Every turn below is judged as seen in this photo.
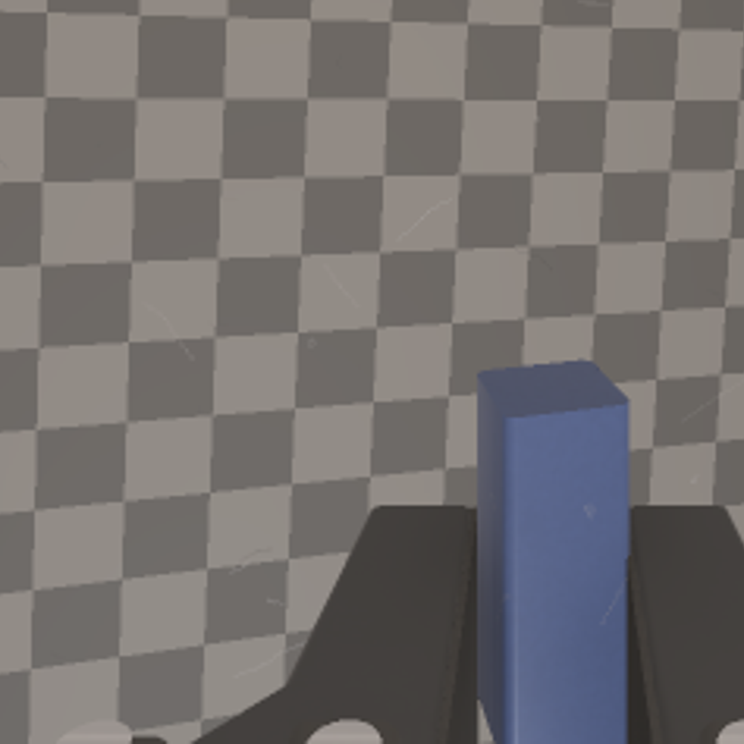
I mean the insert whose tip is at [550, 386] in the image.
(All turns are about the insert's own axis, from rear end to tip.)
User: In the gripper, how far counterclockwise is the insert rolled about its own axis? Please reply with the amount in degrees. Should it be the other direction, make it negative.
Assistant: 17
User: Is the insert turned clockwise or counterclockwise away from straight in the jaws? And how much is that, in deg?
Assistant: 17° counterclockwise
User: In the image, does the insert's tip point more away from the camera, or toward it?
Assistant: toward
